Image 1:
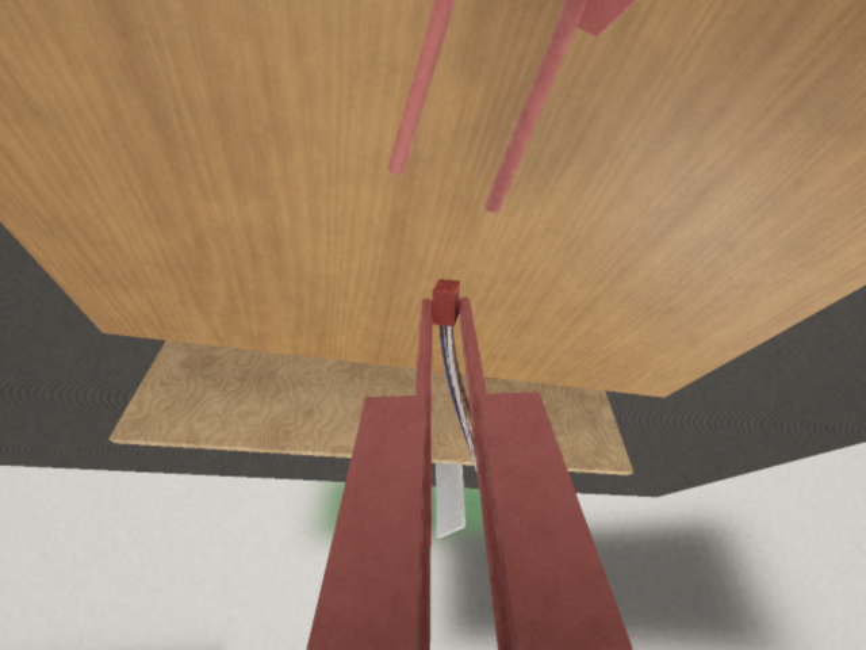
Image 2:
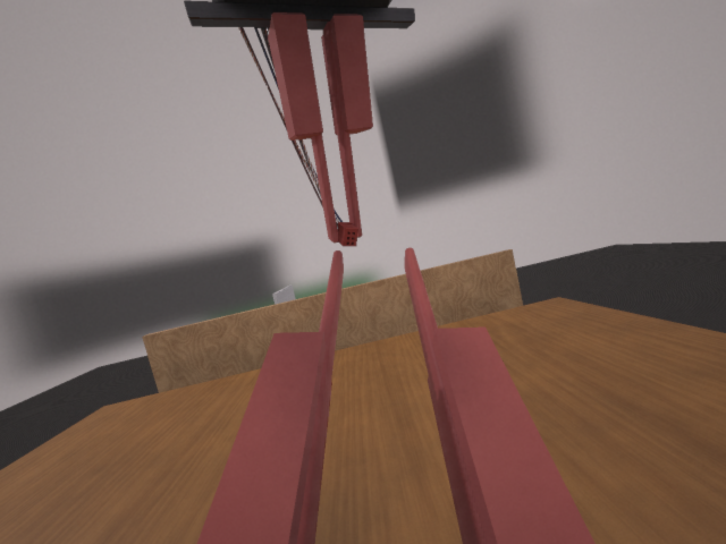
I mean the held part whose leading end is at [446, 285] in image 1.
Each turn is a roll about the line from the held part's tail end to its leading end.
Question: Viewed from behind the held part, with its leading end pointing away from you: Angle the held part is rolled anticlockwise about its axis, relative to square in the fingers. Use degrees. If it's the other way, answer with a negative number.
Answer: 14

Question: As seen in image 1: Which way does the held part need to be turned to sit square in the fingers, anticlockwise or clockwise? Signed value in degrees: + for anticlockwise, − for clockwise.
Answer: 14
